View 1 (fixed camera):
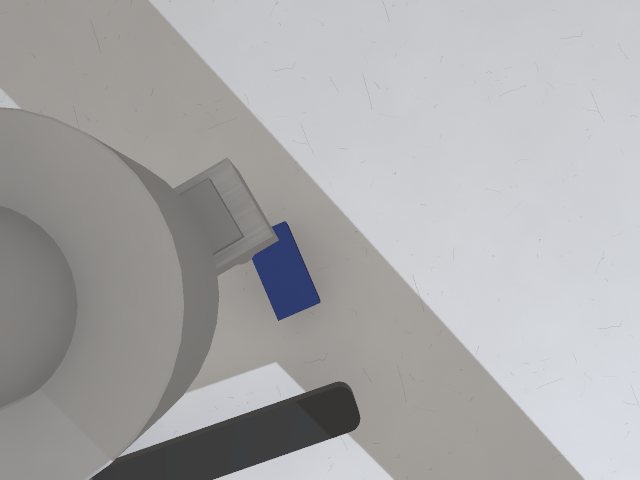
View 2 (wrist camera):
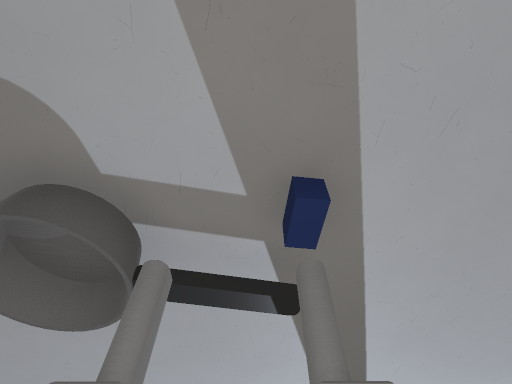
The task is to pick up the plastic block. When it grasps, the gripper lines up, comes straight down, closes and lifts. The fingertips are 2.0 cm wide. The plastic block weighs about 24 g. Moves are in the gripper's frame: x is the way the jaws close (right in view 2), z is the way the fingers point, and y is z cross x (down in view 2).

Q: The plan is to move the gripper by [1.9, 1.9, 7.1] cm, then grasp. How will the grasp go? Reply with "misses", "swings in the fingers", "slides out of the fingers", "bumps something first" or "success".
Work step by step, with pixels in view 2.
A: Open fingertips: [223, 212] and [309, 211]
Their height above the table: 1.1 cm
Way in: a finger hits the plastic block at [313, 228].
Answer: bumps something first

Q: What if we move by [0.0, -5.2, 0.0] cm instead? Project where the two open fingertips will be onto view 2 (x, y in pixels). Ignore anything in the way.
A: [149, 186] and [304, 185]

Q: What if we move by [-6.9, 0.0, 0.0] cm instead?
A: [36, 272] and [159, 272]

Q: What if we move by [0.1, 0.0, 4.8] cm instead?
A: [190, 213] and [290, 212]

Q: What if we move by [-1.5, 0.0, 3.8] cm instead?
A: [162, 223] and [265, 222]

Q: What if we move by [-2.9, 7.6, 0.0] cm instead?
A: [147, 350] and [244, 350]

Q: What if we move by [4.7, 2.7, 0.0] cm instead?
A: [264, 303] and [378, 303]

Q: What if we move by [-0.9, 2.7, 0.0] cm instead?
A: [164, 305] and [277, 304]
